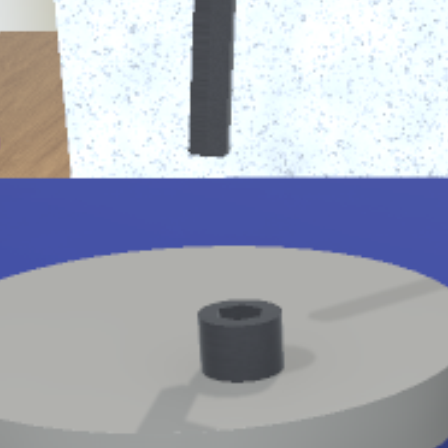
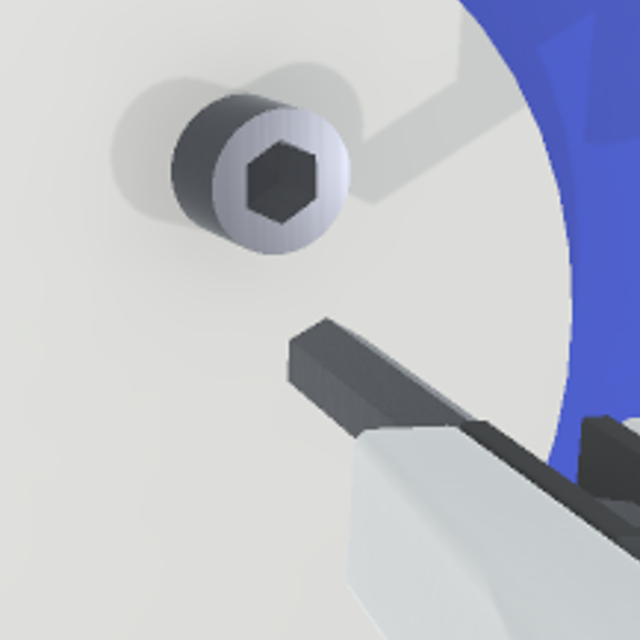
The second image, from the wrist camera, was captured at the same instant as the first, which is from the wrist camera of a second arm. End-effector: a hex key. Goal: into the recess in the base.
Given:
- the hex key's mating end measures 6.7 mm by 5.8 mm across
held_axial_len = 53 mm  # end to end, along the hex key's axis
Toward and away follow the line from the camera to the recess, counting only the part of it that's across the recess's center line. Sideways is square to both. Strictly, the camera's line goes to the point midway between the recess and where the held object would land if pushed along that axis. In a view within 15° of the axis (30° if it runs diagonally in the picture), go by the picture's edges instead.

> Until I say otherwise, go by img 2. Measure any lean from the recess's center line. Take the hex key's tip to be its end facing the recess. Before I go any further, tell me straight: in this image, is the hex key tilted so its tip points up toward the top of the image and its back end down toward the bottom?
Yes
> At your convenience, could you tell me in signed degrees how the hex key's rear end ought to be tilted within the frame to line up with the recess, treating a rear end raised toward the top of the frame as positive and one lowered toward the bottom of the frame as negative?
+4°
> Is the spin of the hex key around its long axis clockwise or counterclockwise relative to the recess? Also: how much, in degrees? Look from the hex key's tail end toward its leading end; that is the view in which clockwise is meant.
Clockwise, 4 deg
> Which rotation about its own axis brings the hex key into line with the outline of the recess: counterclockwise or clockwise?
Counterclockwise
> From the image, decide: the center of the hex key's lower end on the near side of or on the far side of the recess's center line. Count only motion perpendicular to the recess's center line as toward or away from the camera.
Near side
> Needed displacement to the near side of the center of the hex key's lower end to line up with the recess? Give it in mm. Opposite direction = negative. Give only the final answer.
-1
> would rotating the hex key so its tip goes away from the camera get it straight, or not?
no
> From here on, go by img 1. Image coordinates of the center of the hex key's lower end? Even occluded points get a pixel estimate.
(208, 155)
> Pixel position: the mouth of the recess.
(239, 312)
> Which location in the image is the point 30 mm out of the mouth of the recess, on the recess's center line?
(229, 116)
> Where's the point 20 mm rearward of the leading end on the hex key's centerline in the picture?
(214, 21)
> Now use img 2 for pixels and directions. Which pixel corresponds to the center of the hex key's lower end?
(322, 357)
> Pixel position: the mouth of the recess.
(281, 182)
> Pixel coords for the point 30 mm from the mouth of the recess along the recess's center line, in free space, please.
(458, 249)
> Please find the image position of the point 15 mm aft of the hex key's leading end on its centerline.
(387, 408)
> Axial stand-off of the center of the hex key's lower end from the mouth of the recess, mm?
22 mm
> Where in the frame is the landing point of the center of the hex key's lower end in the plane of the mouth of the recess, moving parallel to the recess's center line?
(208, 297)
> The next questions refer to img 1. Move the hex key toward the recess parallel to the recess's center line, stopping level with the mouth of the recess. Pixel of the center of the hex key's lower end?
(217, 291)
